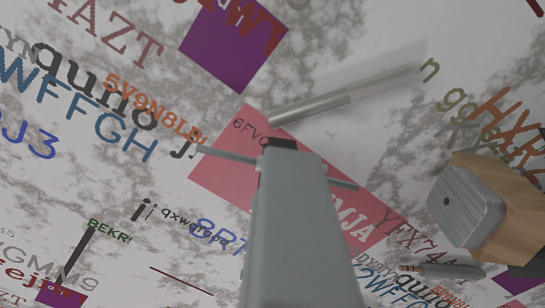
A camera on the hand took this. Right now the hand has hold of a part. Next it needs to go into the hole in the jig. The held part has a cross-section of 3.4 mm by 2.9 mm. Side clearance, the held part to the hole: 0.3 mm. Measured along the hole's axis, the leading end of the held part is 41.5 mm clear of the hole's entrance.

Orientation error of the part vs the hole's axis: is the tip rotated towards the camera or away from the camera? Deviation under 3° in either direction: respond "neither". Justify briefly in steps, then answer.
If it were straight, the part would be seen about 69° from end-on
It's seen about 67° from end-on
Its tail end leans 69 - 67 = 2° towards the camera, so its tip points away from the camera
=> neither
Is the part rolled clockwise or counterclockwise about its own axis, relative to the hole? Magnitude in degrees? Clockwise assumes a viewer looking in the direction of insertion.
Unclear from this view: somewhere between 7° clockwise and 37° counterclockwise. I'd look again from closer, or from another side.
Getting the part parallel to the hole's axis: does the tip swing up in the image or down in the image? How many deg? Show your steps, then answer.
Tip at (357, 188)
50 mm back along its center line: (247, 160)
If it were straight, that would be at (245, 172)
The difference has a component of 12.6 px up in the image
At about 2.34 px/mm, that's 12.6 / 2.34 = 5.4 mm
Its tail end leans asin(5.4 / 50) = 6° that way, so its tip points down in the image
=> Up, 6°
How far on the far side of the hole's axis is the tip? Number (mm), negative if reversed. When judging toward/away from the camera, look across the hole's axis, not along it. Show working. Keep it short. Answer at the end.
Tip at (357, 188), hole at (446, 201)
Gap along the axis ≈ 41.5 mm
Pushed straight in, it lands at (447, 200)
Its miss has a component of 1.2 px towards the camera
Scale that way ≈ 1.56 px/mm
Offset = 1.2 / 1.56 = 0.8 mm
=> -0.8
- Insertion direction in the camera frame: [0.99, 0.14, 0.05]
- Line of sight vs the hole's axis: 54°
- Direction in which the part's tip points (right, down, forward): [0.97, 0.25, 0.09]
